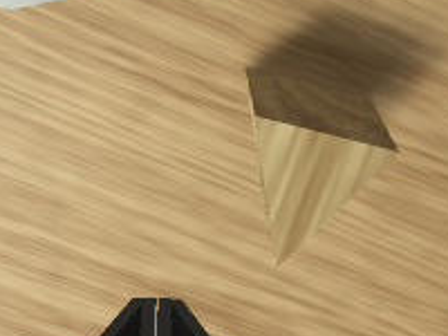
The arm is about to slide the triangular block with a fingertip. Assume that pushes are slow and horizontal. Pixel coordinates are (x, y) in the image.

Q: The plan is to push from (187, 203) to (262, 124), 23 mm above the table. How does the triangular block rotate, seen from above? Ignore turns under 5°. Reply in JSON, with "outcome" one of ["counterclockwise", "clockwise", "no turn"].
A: {"outcome": "clockwise"}
